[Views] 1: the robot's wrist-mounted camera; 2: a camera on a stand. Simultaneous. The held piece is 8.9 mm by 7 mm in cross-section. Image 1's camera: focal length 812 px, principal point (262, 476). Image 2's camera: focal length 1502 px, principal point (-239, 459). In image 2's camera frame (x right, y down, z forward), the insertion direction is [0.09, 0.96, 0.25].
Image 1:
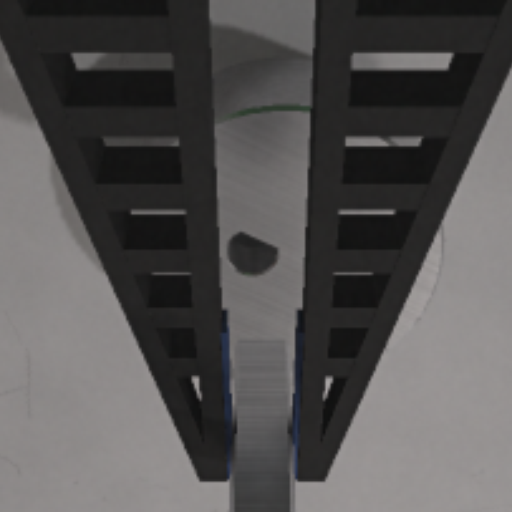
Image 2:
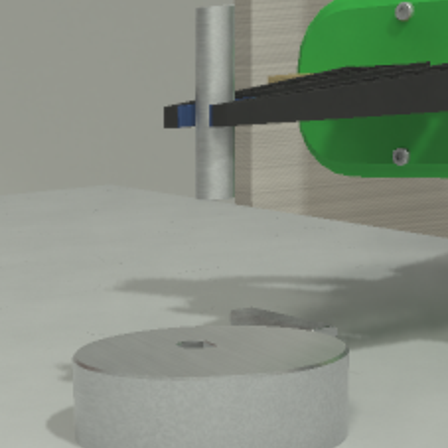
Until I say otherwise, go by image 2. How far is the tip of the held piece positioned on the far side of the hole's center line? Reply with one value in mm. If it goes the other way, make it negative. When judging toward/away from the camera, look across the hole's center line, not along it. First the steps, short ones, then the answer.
Image 2: tip at (215, 198), hole at (197, 344)
Image 1: tip at (262, 350), hole at (252, 253)
Let g be the gap along the axis, d the offset away from image 2's camera, and s the offset to the right in image 2
s ≈ 4.4 mm
In image 2 it looks 34.3 mm out along the axis: 0.98 g + 0.19 d = 34.3
In image 1 it looks 15.0 mm out along the axis: 0.54 g - 0.62 d - 0.57 s = 15.0
Solving: g = 34.6 mm, d = 1.9 mm
=> 1.9
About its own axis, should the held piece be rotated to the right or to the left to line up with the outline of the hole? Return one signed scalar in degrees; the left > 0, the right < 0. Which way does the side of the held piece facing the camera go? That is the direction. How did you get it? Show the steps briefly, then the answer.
Across its tip, its midline runs from (200, 197) to (229, 198)
Matched to the hole, that would run from (207, 197) to (222, 199)
So it's rolled about 27° to the right
=> 27
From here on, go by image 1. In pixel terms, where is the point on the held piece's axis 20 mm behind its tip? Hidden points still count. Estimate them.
(262, 438)
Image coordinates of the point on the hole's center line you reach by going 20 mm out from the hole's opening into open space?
(251, 316)
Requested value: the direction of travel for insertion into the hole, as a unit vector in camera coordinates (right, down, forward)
[0.00, -0.75, 0.67]
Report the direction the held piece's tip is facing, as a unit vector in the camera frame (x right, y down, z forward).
[0.00, -0.74, 0.68]
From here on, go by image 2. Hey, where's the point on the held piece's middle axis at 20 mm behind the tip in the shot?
(215, 111)
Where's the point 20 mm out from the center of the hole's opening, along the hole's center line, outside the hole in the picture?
(196, 261)
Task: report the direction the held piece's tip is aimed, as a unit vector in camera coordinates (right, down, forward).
[0.07, 0.97, 0.24]
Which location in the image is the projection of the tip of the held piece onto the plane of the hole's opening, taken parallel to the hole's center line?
(216, 341)
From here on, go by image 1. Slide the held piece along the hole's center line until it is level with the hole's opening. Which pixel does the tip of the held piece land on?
(262, 232)
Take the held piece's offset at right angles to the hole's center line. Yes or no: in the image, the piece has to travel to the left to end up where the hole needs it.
Yes
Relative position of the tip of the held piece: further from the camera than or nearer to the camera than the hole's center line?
Nearer
